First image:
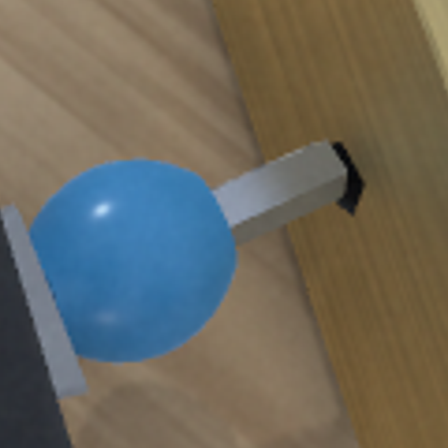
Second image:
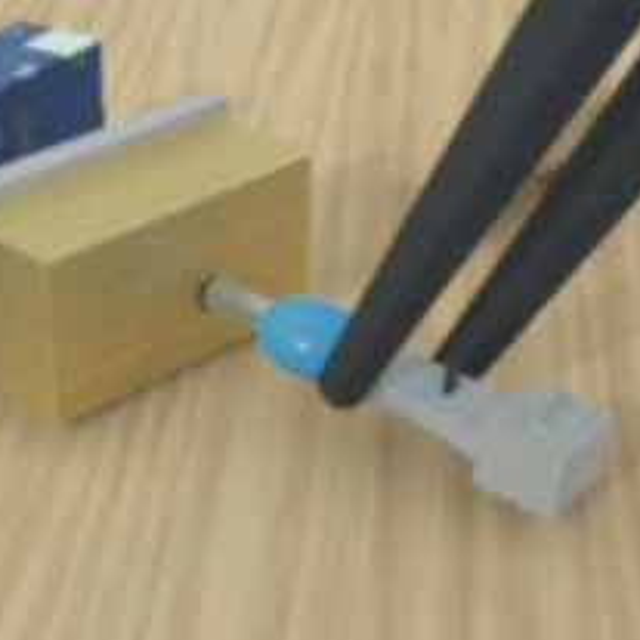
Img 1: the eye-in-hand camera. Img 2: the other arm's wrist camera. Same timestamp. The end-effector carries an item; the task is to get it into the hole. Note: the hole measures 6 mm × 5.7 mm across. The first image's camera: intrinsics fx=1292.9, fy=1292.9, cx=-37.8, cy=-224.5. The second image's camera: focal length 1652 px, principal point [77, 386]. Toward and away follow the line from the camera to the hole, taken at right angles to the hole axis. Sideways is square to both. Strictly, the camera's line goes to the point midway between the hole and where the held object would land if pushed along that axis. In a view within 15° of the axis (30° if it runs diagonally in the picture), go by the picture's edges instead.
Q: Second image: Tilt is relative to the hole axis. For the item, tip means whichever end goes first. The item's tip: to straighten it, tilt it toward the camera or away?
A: Away, by 9°.
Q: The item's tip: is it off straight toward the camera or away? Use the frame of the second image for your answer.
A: Toward, by 9°.
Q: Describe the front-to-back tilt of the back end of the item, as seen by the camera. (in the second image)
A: Leaning away from the camera
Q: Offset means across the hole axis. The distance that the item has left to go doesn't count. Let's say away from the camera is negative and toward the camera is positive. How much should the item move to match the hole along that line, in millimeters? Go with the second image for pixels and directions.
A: -2 mm
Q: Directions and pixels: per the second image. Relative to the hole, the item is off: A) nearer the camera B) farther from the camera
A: A
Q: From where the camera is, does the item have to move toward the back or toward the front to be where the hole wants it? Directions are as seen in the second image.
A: back
